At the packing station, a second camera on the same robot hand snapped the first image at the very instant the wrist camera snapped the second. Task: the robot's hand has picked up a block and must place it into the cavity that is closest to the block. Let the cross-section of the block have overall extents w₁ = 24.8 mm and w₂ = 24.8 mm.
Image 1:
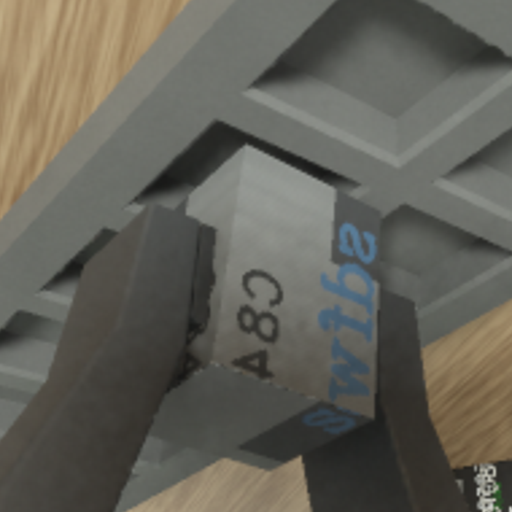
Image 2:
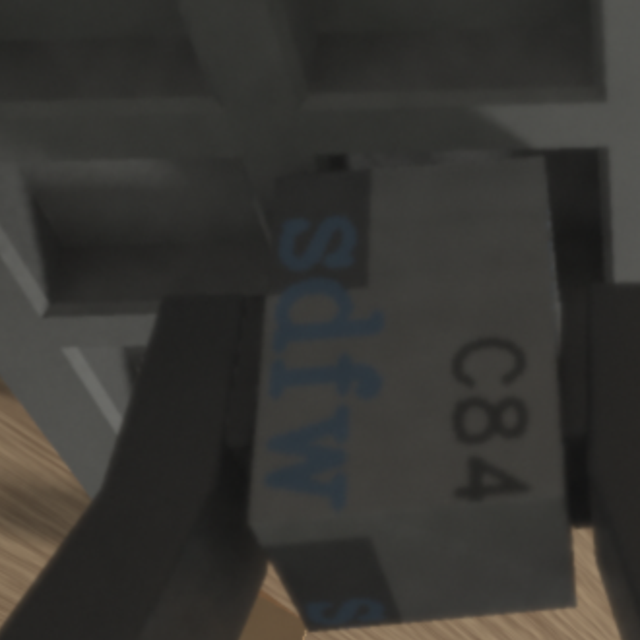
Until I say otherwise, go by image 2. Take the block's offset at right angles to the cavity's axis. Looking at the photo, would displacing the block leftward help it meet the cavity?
No
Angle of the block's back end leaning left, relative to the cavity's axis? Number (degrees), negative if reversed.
-3
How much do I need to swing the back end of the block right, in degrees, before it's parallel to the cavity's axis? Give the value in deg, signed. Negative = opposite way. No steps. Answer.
-3
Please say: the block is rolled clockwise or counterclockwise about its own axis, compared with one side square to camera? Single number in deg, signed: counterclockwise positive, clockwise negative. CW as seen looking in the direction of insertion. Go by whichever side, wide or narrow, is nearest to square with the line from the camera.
7
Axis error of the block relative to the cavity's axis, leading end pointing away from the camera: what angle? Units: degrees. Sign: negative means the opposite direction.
1
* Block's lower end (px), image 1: (270, 215)
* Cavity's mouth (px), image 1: (246, 198)
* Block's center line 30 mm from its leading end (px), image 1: (247, 393)
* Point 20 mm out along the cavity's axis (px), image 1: (237, 314)
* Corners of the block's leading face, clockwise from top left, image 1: (161, 220), (245, 143), (381, 210), (290, 275)
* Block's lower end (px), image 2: (427, 239)
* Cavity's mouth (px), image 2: (475, 233)
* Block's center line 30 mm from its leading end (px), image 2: (426, 523)
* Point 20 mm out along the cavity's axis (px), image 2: (466, 413)
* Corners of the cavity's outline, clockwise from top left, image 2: (325, 160), (598, 153), (605, 295), (368, 303)
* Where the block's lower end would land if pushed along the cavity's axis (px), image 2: (427, 231)
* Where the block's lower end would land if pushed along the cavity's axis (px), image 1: (270, 210)
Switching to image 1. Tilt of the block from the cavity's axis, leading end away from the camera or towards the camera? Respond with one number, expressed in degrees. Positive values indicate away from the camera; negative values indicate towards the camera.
2
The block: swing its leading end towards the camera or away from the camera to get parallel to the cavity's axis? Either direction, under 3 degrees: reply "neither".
neither
